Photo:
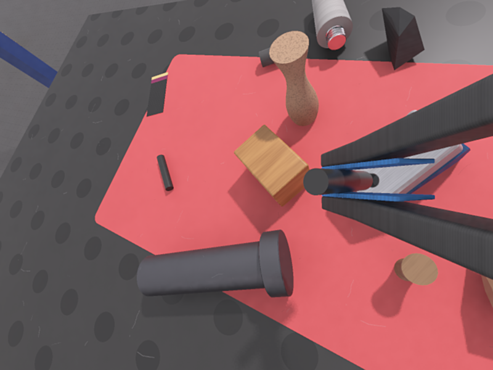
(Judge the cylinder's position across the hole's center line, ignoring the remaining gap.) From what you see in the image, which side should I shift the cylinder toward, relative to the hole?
The left
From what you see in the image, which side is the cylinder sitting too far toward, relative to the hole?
The right
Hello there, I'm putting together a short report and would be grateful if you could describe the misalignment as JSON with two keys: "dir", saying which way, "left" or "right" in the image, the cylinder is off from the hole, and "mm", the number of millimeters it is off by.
{"dir": "right", "mm": 12.9}
